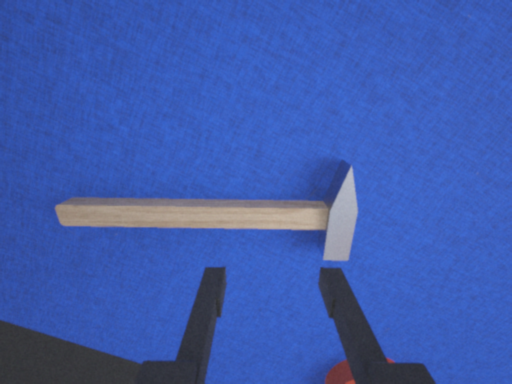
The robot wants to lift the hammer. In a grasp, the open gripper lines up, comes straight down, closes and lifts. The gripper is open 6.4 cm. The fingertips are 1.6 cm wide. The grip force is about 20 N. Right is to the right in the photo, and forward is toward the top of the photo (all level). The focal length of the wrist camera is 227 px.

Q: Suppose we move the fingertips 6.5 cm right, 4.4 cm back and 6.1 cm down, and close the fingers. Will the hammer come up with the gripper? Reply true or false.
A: false

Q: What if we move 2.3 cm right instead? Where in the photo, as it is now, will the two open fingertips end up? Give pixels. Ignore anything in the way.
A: [259, 275] and [352, 275]

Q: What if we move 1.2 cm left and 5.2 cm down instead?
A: [220, 234] and [290, 234]

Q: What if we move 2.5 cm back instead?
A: [228, 302] and [315, 302]

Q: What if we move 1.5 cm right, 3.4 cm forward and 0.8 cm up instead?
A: [246, 239] and [352, 240]

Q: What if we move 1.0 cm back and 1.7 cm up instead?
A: [223, 305] and [323, 306]

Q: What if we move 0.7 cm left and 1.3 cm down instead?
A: [219, 263] and [305, 263]

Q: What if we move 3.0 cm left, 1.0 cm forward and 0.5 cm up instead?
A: [179, 268] and [276, 268]
